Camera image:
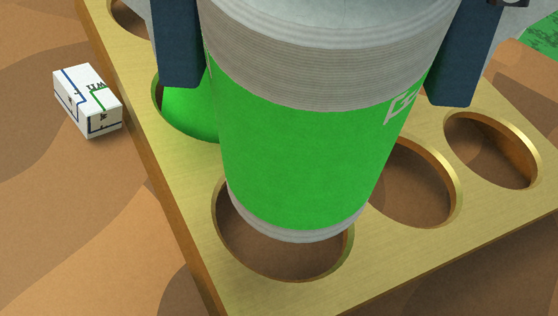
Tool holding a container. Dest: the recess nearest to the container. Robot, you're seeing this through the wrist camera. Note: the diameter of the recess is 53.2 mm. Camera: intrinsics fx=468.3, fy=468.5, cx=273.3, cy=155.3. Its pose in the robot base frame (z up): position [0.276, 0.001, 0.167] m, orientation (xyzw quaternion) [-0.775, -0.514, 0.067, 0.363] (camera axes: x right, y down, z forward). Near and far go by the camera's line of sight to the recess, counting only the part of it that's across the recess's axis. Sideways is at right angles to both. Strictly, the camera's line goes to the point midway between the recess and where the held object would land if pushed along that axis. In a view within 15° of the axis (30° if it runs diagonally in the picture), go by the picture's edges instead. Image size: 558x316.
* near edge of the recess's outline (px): x=256, y=267
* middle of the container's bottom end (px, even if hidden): x=298, y=176
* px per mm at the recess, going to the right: 2.6
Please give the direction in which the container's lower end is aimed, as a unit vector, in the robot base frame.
[-0.06, 0.32, -0.95]
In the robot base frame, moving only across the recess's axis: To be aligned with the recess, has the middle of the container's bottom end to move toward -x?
yes
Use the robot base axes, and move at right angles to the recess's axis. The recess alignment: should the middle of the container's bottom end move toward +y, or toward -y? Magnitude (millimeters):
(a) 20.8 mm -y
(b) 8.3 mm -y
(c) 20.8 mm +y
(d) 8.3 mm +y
d
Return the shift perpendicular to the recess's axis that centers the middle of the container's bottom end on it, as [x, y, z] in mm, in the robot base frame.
[-4.2, 8.3, 0.0]
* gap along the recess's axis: 31.9 mm
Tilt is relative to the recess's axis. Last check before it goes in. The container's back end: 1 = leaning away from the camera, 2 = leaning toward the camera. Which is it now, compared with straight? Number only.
2
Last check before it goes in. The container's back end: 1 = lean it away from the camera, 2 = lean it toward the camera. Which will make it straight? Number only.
1
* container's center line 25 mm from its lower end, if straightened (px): x=325, y=122
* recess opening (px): x=285, y=212
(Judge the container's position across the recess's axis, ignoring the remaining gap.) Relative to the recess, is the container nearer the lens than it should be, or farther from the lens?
Nearer
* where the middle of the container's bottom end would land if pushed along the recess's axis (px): x=271, y=227
